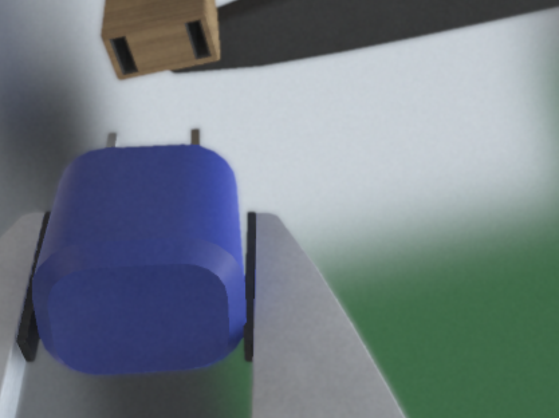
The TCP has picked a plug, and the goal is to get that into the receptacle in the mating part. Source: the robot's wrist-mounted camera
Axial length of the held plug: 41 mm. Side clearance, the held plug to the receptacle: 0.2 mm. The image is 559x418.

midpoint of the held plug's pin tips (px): (155, 146)
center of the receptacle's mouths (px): (161, 47)
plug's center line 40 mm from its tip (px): (141, 313)
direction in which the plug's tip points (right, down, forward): [-0.08, -0.46, 0.88]
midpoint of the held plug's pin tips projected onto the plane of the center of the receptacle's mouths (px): (157, 84)
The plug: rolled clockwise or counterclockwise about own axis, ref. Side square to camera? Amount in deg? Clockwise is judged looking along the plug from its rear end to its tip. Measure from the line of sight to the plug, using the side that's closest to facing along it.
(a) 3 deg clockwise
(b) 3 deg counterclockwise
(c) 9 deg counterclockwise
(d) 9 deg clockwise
c
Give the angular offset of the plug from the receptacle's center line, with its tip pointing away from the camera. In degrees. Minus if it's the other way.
11
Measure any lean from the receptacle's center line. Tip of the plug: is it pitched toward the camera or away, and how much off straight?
Away, 11°
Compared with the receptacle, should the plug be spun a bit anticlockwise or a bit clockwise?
anticlockwise
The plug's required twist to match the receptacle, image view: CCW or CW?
CCW
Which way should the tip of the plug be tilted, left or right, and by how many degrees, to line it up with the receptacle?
Left, 2 degrees
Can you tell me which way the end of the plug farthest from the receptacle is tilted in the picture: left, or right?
Left
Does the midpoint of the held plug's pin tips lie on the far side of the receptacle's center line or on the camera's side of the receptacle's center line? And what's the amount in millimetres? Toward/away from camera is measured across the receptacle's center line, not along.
far side, 7.5 mm
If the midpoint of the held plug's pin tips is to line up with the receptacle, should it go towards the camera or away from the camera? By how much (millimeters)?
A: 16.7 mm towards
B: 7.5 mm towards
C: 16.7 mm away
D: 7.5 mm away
B
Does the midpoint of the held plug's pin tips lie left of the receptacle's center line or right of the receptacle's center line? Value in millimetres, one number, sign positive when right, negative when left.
-0.4
